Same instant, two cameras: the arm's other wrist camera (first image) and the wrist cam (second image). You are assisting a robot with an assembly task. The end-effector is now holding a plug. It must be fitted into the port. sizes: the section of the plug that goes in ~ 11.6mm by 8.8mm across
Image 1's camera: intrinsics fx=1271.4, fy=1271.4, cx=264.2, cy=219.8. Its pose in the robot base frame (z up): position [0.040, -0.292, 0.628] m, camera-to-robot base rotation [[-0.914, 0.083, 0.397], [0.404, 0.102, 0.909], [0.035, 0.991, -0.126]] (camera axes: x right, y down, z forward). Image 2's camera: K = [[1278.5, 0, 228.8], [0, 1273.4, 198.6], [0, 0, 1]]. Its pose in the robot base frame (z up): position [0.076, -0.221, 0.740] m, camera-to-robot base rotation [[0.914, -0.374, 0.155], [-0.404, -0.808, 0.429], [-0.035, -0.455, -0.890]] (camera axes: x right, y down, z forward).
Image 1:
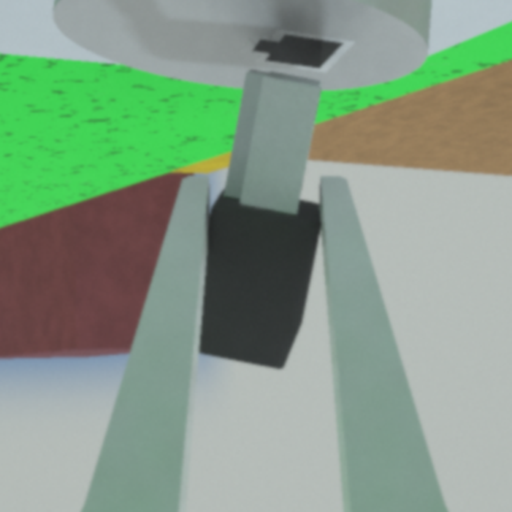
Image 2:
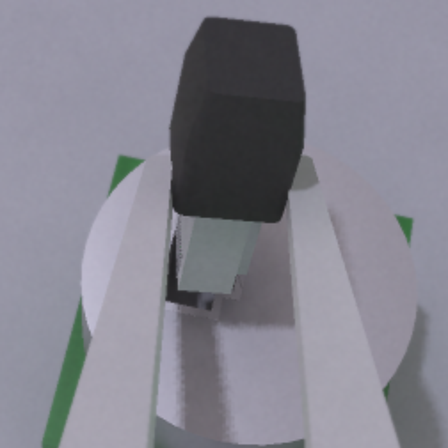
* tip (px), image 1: [294, 78]
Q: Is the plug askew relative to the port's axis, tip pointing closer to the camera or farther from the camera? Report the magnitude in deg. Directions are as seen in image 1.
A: closer, 19°
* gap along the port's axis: 3.5 mm
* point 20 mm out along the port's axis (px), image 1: [287, 219]
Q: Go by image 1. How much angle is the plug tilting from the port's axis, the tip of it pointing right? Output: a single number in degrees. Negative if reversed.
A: 5
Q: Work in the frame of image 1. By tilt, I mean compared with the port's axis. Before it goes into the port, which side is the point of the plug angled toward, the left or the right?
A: It's angled toward the right.
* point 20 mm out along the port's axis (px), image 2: [206, 196]
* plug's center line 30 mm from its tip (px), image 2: [248, 78]
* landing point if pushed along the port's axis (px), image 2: [199, 268]
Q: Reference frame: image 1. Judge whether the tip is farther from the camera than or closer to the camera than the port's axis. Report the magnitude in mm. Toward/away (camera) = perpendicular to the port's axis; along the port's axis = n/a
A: closer, 0.7 mm
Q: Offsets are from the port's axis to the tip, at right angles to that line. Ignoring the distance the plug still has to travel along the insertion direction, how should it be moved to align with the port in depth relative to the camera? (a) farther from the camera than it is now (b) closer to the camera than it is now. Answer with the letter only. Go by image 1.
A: a
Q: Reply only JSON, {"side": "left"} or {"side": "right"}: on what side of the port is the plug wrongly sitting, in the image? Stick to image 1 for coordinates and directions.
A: {"side": "left"}
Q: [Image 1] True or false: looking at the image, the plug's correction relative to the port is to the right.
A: True
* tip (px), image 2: [201, 258]
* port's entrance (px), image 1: [303, 51]
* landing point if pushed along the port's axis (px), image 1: [296, 49]
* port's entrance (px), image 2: [194, 263]
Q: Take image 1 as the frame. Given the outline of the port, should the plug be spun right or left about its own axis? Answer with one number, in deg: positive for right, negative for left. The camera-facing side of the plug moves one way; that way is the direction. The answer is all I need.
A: 12
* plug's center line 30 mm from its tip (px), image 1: [247, 323]
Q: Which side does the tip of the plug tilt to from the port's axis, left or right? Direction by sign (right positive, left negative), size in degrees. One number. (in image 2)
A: -2
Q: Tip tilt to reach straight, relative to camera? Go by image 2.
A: 19° away from the camera.
